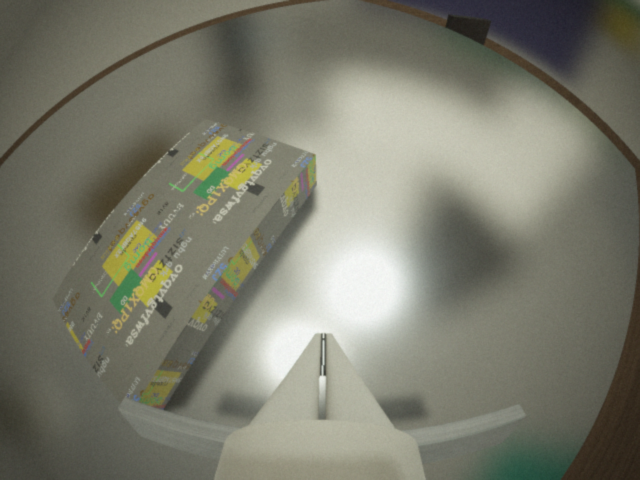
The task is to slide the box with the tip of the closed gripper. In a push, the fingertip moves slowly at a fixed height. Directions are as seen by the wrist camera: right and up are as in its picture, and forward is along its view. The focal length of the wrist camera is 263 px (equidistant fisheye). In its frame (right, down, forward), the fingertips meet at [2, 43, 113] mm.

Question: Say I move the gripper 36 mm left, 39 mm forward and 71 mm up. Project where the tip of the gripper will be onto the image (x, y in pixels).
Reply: [262, 193]

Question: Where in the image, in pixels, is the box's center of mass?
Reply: [172, 240]

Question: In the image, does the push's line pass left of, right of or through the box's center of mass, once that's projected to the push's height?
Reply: Right of it

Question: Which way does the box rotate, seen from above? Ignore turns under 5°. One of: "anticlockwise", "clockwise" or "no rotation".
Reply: anticlockwise

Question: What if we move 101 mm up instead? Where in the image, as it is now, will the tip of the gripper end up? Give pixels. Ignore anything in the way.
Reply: [323, 115]

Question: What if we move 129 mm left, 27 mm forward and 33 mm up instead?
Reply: [125, 255]

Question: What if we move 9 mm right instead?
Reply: [342, 335]
